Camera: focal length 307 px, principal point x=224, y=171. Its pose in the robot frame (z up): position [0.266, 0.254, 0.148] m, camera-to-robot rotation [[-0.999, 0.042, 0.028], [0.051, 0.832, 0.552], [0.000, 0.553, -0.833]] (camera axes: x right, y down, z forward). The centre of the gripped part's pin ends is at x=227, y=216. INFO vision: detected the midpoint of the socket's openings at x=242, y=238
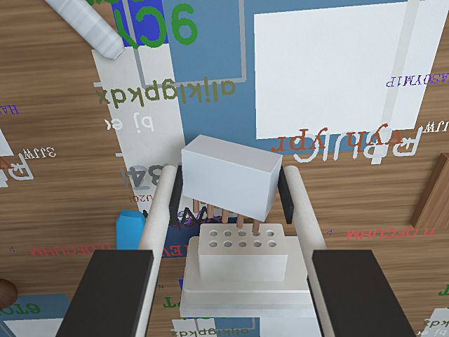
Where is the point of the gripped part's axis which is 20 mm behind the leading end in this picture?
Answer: x=230, y=183

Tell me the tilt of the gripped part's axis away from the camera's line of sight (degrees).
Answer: 48.5

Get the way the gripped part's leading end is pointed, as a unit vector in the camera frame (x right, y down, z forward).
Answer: [-0.04, 0.83, 0.55]

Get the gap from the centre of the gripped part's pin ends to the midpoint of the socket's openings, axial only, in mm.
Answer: 21

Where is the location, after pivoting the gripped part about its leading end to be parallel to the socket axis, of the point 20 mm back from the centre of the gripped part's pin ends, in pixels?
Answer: x=228, y=183

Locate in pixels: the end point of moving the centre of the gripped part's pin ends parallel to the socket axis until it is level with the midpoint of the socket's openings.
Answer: x=227, y=245

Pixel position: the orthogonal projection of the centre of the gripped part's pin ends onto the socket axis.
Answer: x=243, y=209

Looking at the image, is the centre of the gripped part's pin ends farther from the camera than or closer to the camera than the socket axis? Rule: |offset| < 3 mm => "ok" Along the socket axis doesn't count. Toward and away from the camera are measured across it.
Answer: closer

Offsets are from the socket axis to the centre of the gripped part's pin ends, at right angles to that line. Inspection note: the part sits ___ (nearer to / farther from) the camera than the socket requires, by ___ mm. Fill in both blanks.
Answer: Nearer to, 6 mm

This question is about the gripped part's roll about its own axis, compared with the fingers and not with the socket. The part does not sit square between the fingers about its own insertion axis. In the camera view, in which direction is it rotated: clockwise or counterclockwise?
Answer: Clockwise

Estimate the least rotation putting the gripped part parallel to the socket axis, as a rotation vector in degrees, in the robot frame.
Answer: [0, 0, 2]

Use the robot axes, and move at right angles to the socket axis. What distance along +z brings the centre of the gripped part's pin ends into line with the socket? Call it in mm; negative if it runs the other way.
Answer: -5

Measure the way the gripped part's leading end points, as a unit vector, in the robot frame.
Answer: [0.09, 1.00, 0.00]

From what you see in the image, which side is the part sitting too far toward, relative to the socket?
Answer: The left

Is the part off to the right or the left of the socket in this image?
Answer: The left

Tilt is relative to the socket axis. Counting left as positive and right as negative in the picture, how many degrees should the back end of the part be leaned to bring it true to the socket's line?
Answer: 2.4°

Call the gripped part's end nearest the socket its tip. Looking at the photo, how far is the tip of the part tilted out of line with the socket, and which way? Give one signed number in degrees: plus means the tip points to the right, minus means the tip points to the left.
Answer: -2.4°

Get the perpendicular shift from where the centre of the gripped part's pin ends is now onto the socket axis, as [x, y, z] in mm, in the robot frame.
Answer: [-8.1, 0.4, -5.5]

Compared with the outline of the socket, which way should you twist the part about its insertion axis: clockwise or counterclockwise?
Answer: Twist it counterclockwise.

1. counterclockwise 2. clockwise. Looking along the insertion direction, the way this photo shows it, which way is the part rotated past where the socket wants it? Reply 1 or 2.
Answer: 2

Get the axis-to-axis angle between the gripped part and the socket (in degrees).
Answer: 2.4
